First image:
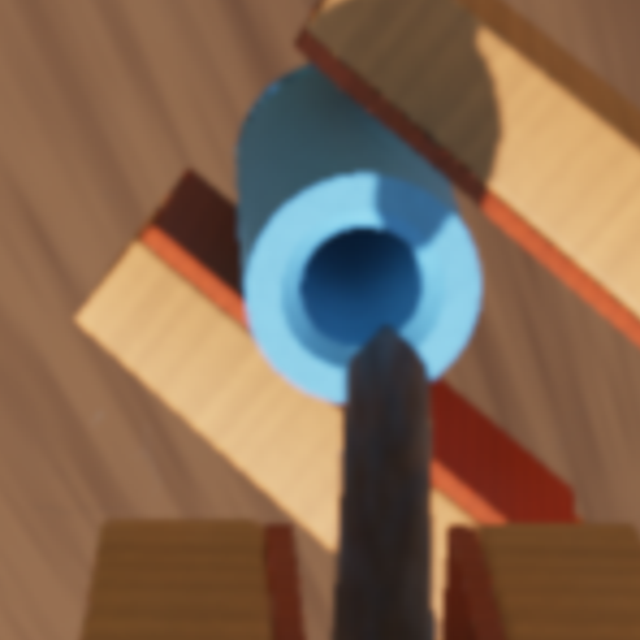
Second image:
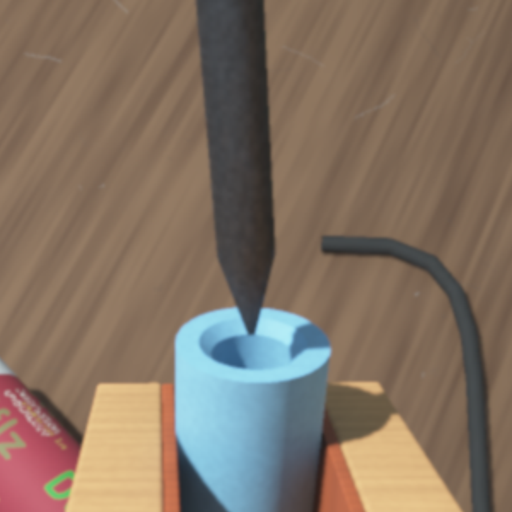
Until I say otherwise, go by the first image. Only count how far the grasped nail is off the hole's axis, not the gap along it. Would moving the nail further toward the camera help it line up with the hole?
Yes
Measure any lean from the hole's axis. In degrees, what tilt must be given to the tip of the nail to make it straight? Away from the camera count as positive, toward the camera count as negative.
+3°
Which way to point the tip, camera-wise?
Away from the camera.
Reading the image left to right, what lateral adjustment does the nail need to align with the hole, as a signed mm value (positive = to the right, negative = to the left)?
-0.9 mm
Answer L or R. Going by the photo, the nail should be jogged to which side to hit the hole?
L
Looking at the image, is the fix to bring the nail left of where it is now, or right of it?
The fix is to bring it left.
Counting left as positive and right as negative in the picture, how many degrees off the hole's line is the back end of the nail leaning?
5°
